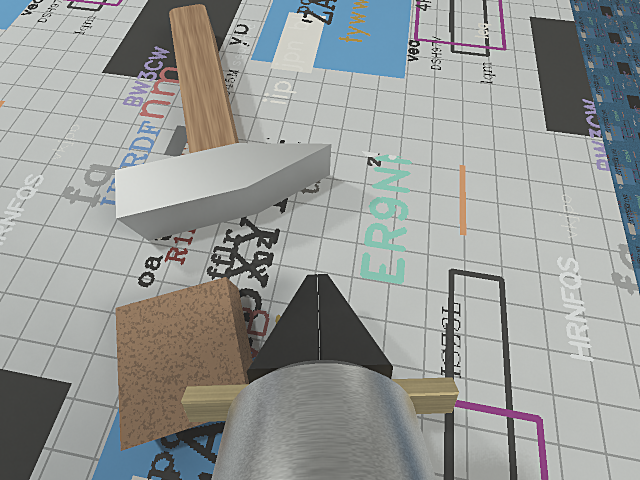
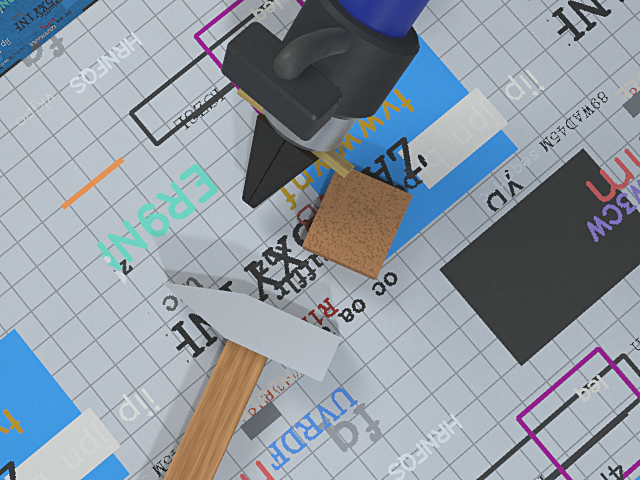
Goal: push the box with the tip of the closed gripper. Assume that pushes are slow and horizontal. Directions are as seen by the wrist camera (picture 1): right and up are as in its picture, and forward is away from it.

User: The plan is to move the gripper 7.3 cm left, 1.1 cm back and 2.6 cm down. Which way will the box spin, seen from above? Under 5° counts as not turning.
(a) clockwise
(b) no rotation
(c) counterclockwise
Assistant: c

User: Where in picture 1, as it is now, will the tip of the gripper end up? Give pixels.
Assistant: (166, 333)

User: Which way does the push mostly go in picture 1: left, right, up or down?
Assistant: left

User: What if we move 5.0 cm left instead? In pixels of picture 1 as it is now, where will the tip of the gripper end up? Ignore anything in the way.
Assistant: (222, 277)

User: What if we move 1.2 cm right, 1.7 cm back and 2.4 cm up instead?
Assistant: (342, 230)

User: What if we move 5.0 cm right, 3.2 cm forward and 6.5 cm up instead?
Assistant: (396, 168)
